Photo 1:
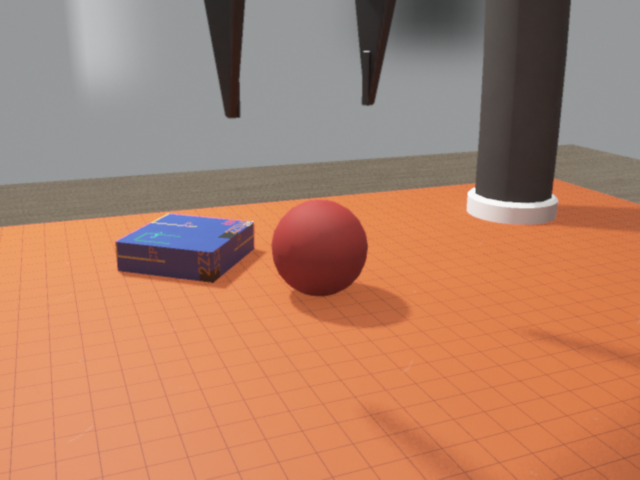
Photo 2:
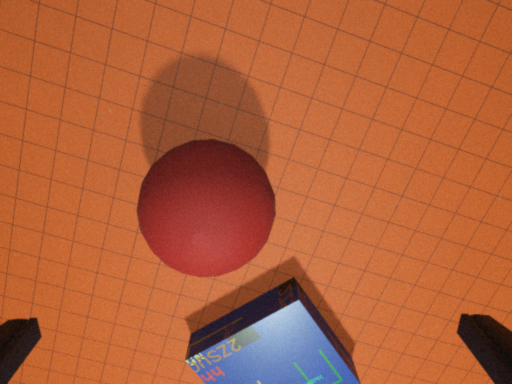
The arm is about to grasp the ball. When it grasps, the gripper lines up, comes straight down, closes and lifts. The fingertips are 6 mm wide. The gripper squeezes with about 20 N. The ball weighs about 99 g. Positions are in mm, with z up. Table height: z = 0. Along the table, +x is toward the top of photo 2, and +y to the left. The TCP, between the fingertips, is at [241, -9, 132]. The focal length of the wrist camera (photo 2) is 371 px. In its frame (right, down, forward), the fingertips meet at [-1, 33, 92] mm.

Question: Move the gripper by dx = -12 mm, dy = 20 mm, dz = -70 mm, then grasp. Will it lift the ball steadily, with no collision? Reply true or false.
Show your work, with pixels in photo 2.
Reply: Open fingertips: [84, 237] and [321, 236]
Their height above the table: 62 mm
Way in: clear.
The fingers overlap it by 6 mm from their tips.
They meet a corner or a slope.
That's too steep for friction to hold.
Answer: false

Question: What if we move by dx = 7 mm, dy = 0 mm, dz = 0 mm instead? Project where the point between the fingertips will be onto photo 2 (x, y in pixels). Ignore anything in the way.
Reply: [249, 302]

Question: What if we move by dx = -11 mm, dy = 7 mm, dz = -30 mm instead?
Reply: [228, 289]

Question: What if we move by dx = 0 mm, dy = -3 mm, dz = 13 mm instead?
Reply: [264, 363]

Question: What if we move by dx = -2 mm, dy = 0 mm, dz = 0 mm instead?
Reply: [250, 330]

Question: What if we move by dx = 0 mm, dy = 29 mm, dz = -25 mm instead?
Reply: [155, 269]

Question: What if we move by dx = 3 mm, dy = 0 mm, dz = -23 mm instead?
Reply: [250, 263]
